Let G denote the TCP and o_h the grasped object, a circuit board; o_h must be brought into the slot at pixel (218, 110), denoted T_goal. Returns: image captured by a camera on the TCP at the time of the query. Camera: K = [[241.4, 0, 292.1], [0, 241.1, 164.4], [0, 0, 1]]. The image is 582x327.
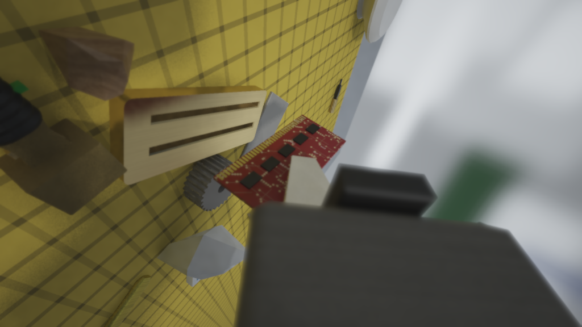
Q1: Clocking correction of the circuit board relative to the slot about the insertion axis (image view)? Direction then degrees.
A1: CW 16 deg

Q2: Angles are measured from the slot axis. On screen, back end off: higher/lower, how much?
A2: Lower, 4°

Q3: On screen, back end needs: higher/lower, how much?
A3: Higher, 4°

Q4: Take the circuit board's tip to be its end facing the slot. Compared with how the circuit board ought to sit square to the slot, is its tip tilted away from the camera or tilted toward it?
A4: Toward it

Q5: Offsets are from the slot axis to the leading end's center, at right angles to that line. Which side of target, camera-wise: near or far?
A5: Far.

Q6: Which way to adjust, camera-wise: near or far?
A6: Near.

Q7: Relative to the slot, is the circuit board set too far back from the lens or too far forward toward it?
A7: Too far back from the lens, 7.7 mm.

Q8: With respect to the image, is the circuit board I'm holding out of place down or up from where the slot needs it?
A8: down
